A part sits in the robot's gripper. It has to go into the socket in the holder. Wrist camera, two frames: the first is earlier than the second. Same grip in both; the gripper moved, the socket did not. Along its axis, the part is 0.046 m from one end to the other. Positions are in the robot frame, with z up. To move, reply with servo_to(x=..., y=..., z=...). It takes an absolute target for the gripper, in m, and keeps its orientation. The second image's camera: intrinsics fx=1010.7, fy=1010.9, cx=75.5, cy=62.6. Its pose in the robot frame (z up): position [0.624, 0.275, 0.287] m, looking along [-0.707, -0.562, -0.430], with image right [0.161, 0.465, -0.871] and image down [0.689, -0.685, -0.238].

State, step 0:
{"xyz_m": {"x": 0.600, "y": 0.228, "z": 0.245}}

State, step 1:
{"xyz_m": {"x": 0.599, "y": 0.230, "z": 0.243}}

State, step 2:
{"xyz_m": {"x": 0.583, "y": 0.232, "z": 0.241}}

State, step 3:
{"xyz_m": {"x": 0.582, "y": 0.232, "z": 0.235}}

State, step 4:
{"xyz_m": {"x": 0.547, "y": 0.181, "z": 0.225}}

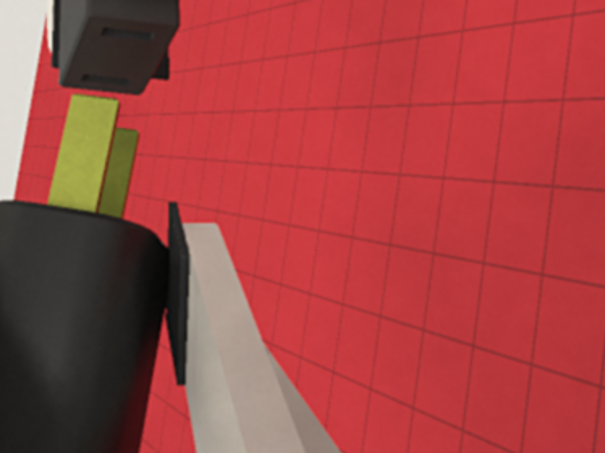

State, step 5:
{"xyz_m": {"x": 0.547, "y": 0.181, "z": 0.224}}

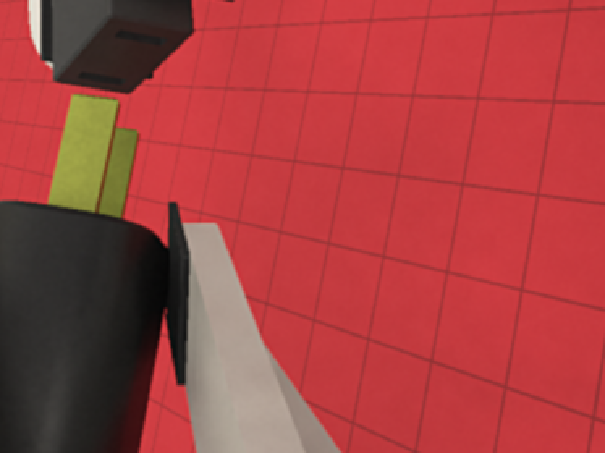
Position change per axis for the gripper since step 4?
{"x": 0.000, "y": 0.000, "z": -0.001}
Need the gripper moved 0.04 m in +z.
servo_to(x=0.547, y=0.181, z=0.264)
